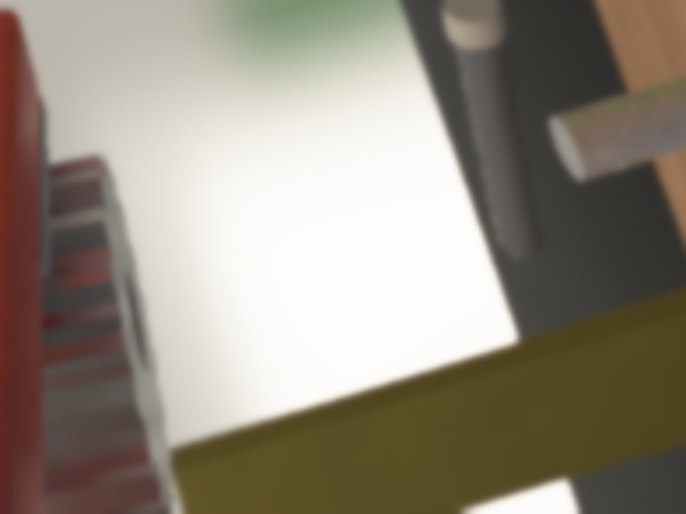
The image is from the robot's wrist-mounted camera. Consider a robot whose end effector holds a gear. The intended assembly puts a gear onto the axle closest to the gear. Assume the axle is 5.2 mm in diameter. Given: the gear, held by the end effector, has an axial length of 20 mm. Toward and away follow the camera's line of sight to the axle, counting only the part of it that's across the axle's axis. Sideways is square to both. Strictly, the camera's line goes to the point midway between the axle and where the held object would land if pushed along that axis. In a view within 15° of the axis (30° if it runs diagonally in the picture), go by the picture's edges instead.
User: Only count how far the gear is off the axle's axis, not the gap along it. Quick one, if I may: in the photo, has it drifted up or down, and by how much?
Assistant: Down, 2.6 mm
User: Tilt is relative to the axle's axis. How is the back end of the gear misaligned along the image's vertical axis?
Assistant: Tilted up
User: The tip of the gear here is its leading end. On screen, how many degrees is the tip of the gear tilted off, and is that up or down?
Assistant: 5.2°, down
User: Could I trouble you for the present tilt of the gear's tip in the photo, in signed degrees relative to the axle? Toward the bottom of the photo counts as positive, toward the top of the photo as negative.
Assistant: +5.2°
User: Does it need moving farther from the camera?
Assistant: Yes.
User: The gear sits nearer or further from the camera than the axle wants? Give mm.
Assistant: Nearer, 2.9 mm.
